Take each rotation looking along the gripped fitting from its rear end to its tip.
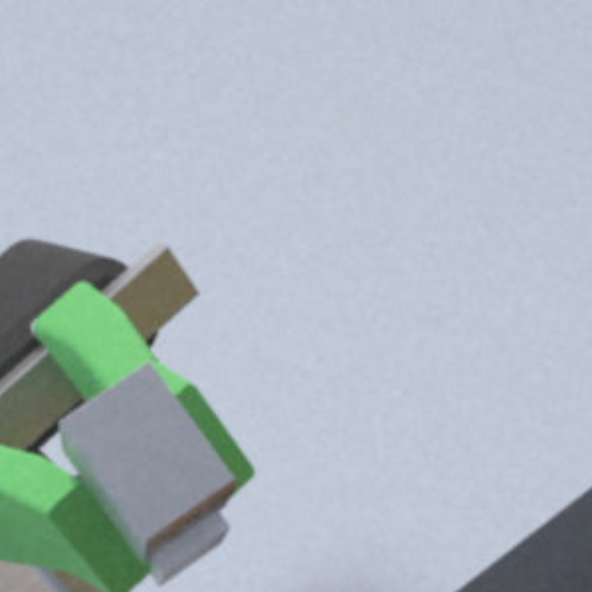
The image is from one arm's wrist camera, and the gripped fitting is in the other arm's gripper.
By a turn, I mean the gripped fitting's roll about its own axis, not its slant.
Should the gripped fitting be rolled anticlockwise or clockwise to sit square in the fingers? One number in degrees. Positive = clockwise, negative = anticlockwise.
8
